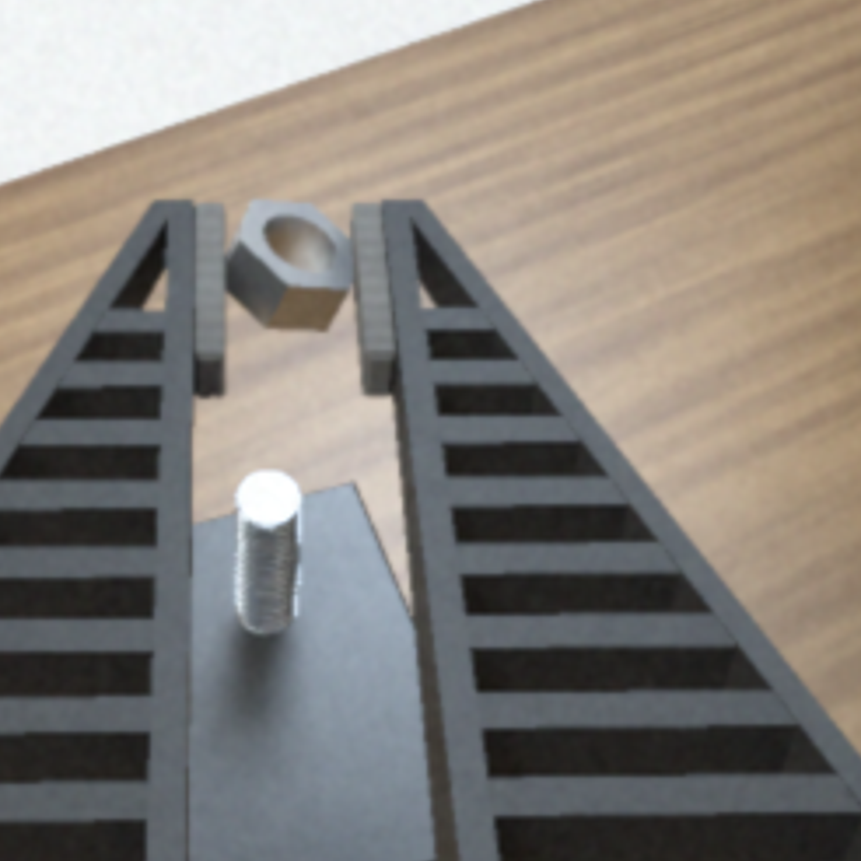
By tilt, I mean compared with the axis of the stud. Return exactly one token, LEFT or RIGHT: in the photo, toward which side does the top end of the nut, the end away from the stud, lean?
RIGHT
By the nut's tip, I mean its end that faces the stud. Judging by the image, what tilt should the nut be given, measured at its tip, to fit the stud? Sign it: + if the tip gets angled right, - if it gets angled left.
21°
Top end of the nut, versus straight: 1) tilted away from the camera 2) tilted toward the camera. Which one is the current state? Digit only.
1
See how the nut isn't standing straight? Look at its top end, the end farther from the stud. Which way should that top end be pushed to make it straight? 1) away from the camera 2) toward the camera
2
